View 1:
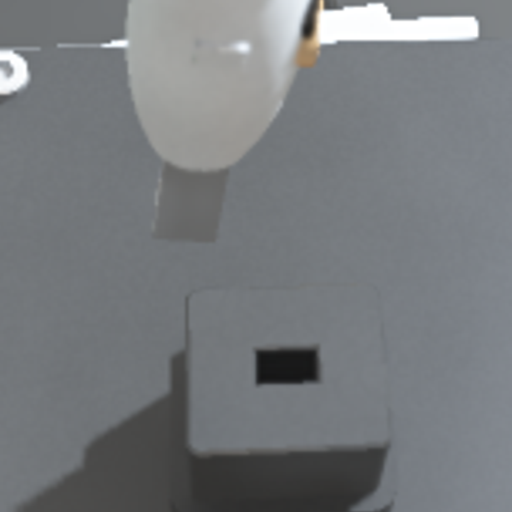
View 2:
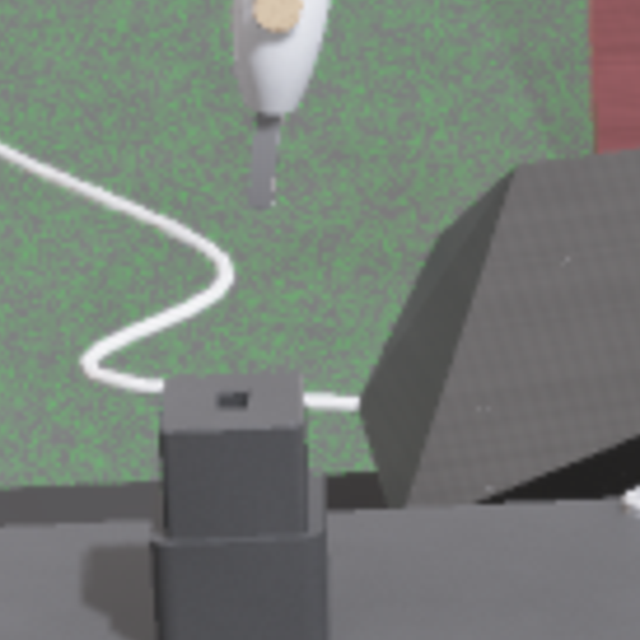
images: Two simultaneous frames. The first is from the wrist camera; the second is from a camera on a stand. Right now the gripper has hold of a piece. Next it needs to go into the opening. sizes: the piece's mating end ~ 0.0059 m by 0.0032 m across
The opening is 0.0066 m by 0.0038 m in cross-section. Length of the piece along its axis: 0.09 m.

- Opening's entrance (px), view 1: (286, 365)
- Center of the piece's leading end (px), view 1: (184, 227)
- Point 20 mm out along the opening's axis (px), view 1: (294, 285)
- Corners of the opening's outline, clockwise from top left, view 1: (255, 349), (317, 346), (319, 381), (256, 383)
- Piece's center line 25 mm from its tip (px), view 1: (212, 58)
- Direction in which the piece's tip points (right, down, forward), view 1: [-0.17, 0.68, 0.71]
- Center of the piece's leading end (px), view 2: (260, 200)
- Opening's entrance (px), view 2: (231, 399)
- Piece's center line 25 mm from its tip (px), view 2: (278, 19)
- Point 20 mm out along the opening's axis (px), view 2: (222, 251)
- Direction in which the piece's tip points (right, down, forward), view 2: [-0.08, 0.87, 0.49]
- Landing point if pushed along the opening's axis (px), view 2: (269, 371)
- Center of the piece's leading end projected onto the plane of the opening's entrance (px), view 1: (187, 325)

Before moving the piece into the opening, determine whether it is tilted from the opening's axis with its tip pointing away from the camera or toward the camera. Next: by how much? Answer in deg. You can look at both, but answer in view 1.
Toward, 9°

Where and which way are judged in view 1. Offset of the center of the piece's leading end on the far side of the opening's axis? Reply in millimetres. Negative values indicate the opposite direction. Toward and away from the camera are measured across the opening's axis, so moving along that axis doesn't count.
4

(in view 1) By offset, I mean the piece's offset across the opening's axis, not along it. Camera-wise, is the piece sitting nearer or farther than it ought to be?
farther

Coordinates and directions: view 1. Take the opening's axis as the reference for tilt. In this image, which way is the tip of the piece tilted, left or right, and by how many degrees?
Left, 6 degrees

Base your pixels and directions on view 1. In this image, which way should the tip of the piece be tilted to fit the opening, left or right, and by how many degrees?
Right, 6 degrees
